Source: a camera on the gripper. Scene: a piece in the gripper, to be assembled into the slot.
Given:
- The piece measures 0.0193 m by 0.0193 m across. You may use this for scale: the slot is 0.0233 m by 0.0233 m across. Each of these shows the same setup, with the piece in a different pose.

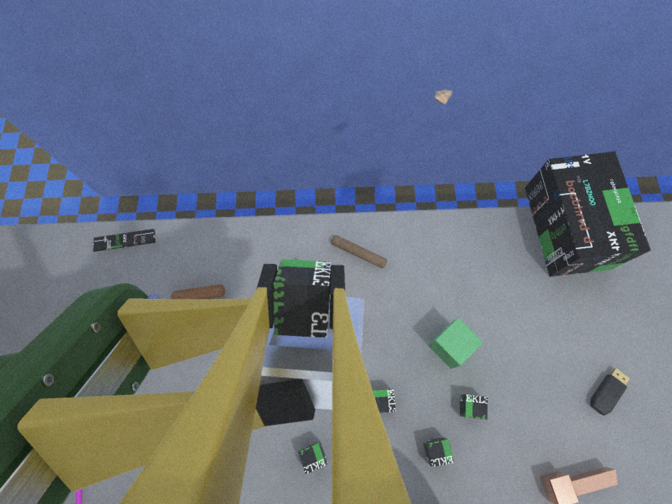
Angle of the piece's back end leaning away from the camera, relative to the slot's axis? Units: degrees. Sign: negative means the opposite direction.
3.9
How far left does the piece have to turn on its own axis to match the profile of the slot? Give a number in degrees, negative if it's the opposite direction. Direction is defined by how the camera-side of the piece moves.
3.6
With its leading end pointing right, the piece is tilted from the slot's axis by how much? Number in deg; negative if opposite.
-2.0
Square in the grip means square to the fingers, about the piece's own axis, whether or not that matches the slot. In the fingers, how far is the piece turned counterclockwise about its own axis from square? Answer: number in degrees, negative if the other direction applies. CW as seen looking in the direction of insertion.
-1.6

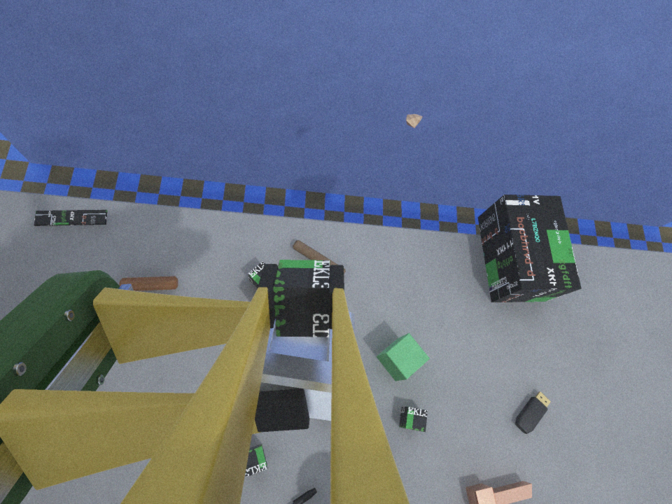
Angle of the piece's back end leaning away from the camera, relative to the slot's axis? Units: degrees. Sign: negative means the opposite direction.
-1.3
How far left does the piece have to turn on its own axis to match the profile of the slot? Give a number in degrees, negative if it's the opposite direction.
0.8
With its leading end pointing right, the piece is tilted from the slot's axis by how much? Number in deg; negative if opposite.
10.0
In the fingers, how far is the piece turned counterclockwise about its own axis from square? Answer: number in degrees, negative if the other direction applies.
0.0

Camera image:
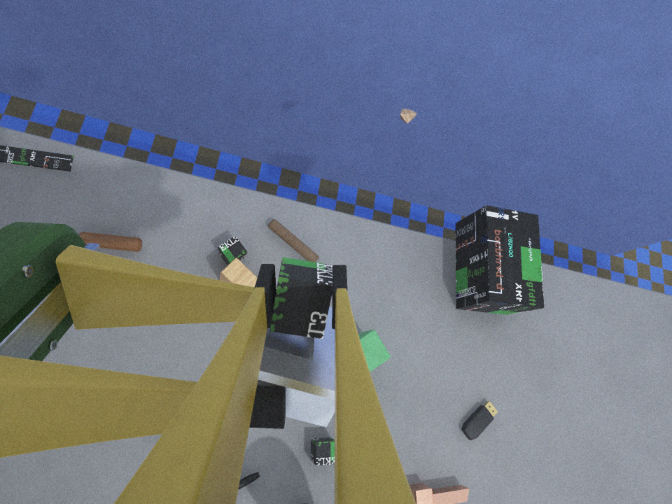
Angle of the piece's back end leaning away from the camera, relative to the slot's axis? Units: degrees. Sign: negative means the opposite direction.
8.2
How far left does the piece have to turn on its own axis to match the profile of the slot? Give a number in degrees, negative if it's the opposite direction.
0.0
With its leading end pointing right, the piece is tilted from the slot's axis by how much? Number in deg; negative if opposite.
11.2
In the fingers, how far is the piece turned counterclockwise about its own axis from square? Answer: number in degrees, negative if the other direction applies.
2.3

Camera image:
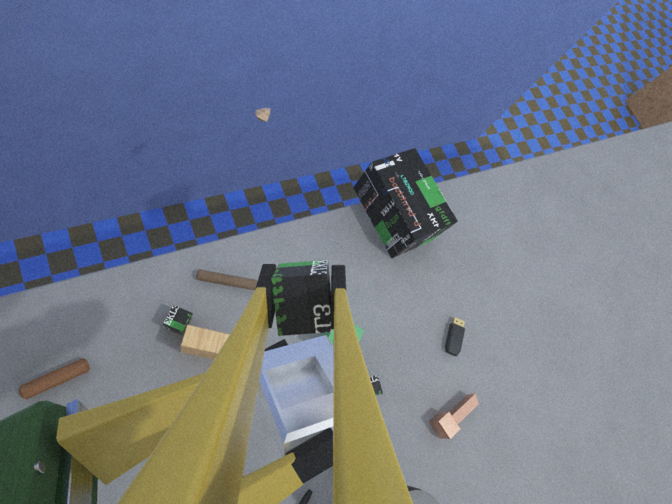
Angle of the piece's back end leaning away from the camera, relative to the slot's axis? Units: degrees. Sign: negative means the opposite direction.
15.3
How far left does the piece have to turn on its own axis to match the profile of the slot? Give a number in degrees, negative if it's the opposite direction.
-23.9
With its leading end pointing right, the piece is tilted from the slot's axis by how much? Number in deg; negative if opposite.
4.4
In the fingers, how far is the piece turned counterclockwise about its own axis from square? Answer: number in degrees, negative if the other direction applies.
-0.7

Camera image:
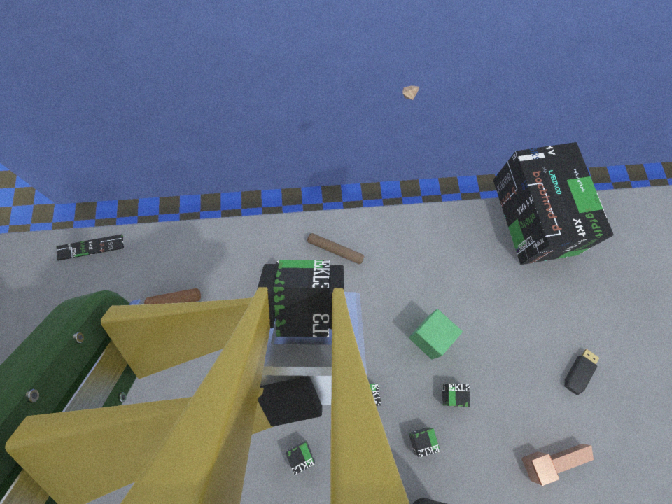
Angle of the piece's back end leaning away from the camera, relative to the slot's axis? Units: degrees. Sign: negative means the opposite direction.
0.0
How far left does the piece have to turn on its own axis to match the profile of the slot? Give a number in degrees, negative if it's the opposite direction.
0.0
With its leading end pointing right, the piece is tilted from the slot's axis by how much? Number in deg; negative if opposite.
0.0
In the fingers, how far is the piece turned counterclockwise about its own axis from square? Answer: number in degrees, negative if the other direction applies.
0.0

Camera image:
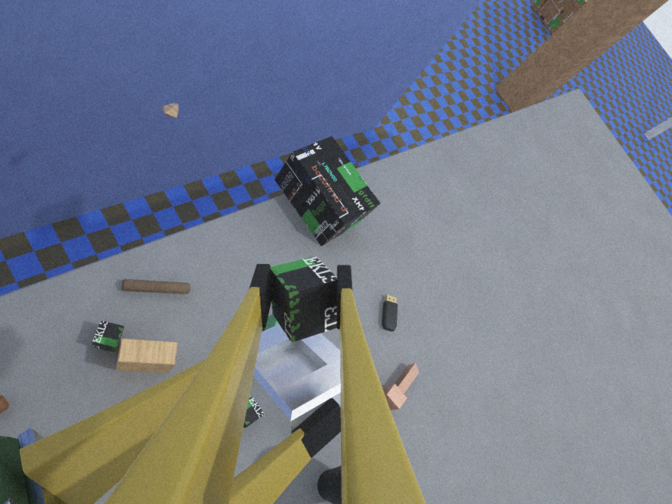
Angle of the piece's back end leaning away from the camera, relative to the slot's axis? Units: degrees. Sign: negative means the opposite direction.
-0.3
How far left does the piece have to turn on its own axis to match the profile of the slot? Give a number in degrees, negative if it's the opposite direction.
-10.0
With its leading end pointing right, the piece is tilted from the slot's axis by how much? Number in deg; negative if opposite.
0.5
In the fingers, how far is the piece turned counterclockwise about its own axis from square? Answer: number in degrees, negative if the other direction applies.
27.8

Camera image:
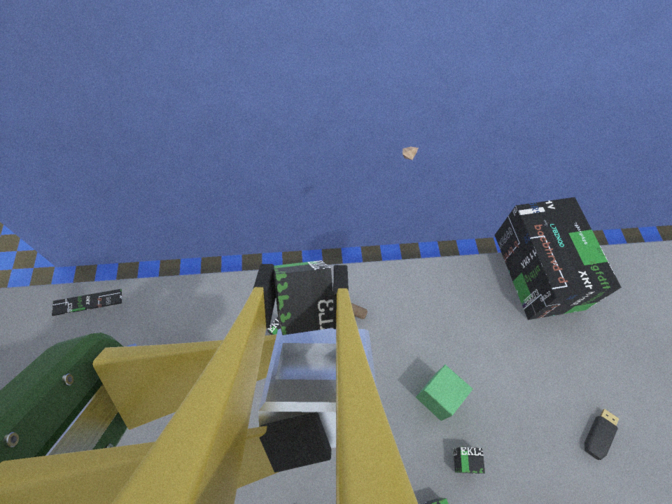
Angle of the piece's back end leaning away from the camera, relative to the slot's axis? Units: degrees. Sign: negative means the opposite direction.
11.7
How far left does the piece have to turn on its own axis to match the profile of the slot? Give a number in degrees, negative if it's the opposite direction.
11.8
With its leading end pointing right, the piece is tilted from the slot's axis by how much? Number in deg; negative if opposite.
5.0
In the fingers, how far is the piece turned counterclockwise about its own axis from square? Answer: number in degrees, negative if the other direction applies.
11.2
